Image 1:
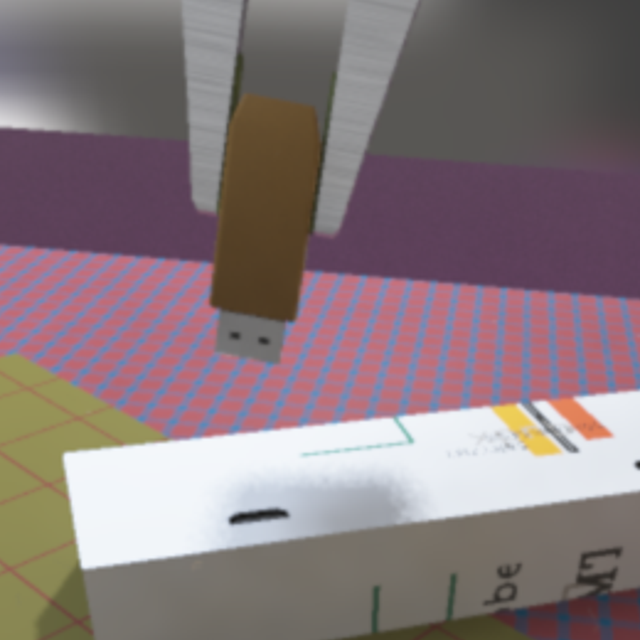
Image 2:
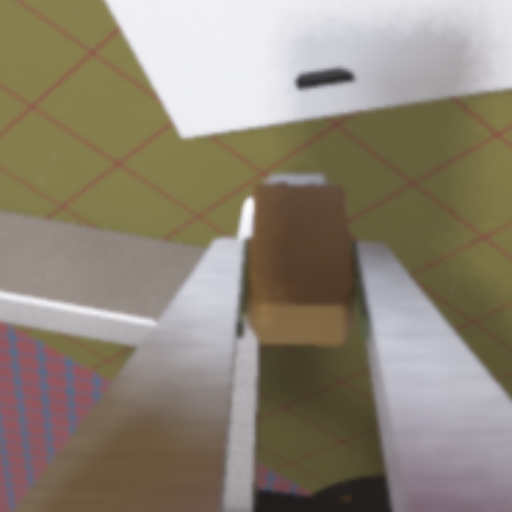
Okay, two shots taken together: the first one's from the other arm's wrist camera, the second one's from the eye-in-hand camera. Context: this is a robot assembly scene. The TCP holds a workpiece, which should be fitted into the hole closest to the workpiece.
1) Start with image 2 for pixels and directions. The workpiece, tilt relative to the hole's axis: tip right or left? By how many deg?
5 degrees left
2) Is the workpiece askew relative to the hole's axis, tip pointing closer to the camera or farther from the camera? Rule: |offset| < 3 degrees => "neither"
farther
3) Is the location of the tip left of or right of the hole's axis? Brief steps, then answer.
Tip at [297, 183], hole at [323, 78]
Gap along the axis ≈ 37.2 mm
Pushed straight in, it lands at [317, 66]
Its miss has a component of 7.6 px left
Scale that way ≈ 4.28 px/mm
Offset = 7.6 / 4.28 = 1.8 mm
Answer: left
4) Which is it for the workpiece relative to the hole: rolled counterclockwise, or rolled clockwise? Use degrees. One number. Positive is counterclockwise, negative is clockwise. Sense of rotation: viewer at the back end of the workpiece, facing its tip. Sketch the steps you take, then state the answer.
Across its tip, its midline runs from [263, 183] to [331, 184]
Matched to the hole, that would run from [265, 192] to [329, 174]
So it's rolled about 19° clockwise
Answer: -19
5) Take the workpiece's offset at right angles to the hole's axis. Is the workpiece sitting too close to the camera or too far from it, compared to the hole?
Too close
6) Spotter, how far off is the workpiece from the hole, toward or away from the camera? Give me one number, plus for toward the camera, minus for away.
+3.4 mm
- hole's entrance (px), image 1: [258, 515]
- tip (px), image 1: [247, 358]
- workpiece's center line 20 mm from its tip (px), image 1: [260, 260]
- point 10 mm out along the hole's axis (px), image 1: [256, 478]
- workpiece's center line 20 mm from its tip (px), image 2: [298, 232]
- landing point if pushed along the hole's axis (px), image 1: [253, 507]
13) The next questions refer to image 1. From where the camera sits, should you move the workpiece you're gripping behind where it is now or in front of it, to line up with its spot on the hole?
In front
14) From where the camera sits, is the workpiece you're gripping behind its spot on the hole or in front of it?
Behind
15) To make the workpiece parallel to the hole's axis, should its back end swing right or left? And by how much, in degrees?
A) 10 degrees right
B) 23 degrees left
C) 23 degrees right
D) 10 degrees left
D
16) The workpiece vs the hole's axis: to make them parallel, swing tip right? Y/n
yes
